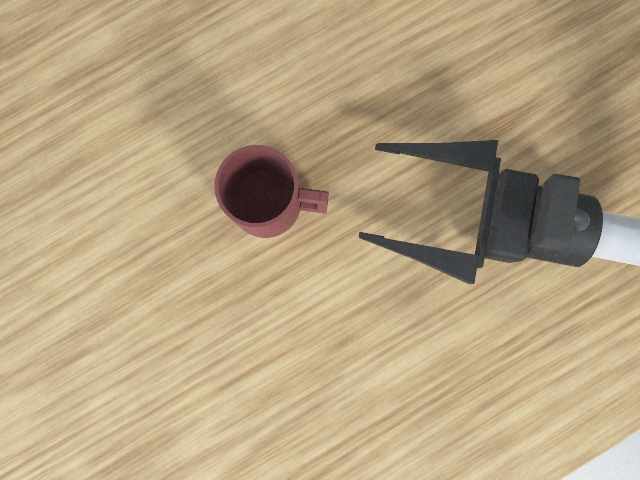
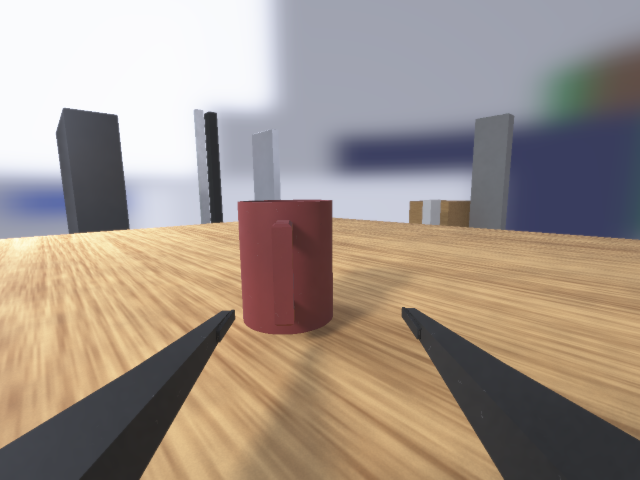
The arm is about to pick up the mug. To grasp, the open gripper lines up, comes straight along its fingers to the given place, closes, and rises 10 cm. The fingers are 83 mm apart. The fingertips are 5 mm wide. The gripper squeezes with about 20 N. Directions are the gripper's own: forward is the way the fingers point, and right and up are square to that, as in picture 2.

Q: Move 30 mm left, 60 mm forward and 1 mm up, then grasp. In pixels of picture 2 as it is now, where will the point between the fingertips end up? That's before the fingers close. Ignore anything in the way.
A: (275, 279)

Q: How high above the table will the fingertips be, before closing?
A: 42 mm

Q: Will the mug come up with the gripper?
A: Yes.

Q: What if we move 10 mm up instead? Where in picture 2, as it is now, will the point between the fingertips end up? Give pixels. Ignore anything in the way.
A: (318, 294)

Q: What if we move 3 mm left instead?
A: (311, 313)
